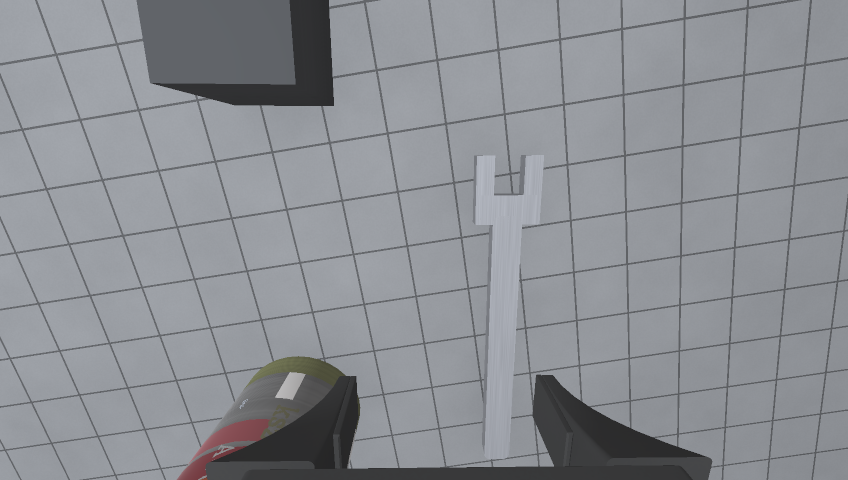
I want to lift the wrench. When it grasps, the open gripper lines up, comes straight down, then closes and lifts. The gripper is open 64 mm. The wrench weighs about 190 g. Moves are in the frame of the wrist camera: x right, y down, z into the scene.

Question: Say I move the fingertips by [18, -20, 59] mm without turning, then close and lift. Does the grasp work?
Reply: Yes
